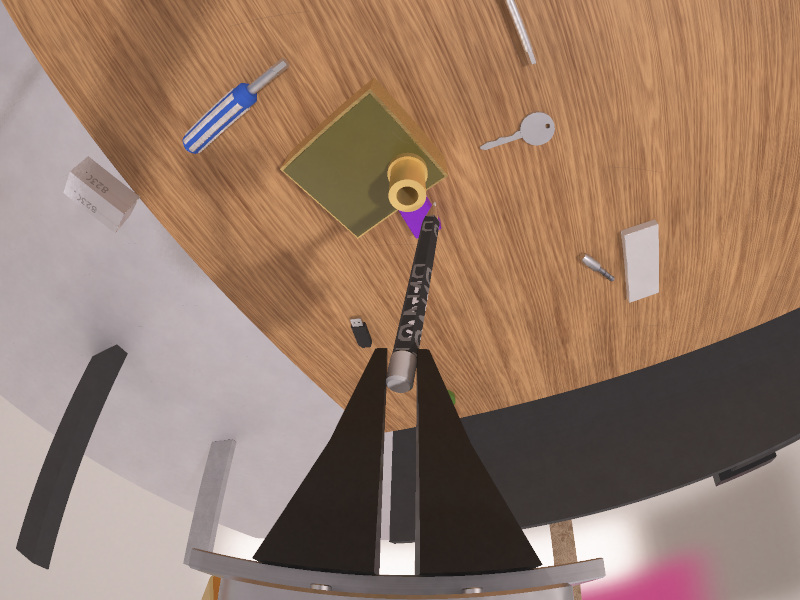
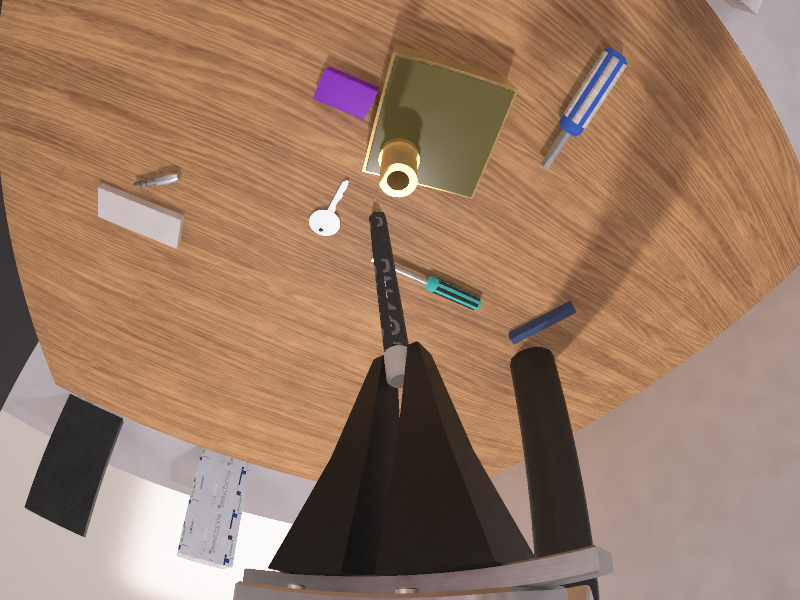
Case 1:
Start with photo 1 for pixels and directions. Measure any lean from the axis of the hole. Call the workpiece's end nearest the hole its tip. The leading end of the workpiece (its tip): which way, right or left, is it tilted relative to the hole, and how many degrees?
Right, 8°
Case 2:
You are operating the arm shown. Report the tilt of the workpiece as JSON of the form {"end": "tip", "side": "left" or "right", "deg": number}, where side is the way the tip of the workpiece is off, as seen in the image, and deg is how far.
{"end": "tip", "side": "right", "deg": 8}
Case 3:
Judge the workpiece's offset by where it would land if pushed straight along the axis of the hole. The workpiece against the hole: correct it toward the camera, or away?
toward the camera
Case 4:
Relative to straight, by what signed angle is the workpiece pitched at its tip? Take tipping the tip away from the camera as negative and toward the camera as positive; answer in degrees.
-3°
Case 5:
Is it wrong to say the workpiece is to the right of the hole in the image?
No
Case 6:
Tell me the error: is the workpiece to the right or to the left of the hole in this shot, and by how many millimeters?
To the right, 16 millimeters
